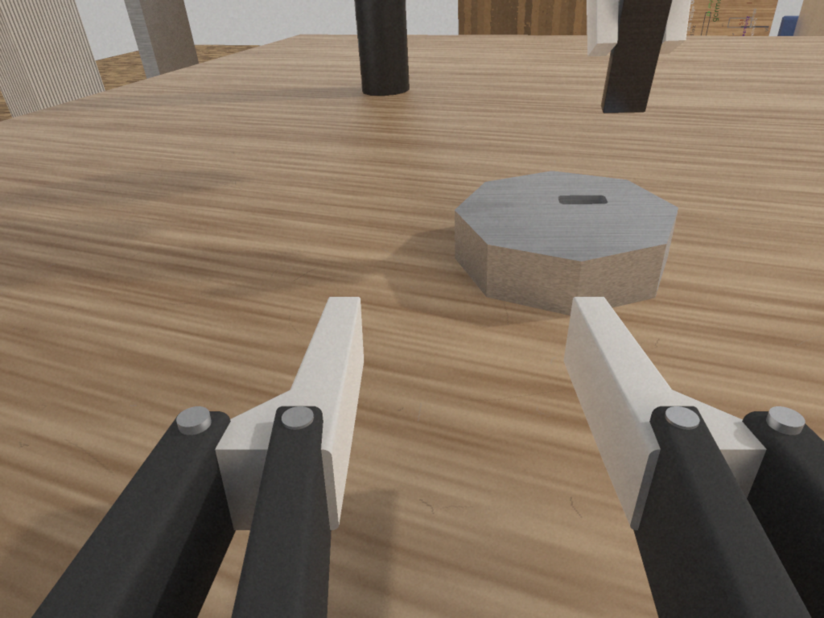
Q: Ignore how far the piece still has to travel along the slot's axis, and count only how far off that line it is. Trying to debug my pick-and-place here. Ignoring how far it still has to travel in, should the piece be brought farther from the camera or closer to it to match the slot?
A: Closer
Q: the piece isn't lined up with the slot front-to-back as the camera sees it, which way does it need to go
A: forward, toward the camera
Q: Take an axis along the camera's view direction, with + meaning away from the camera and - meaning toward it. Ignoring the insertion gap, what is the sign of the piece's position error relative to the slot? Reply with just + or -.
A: +
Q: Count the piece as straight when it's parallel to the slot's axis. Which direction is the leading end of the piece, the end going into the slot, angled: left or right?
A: left
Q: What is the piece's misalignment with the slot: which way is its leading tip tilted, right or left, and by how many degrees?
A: Left, 3.0 degrees
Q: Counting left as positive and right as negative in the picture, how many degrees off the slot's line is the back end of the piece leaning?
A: -3.0°
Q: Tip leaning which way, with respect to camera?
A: Away from the camera.
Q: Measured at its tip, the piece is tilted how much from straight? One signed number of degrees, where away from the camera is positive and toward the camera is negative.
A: +13.6°
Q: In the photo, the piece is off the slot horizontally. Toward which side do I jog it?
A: The left side
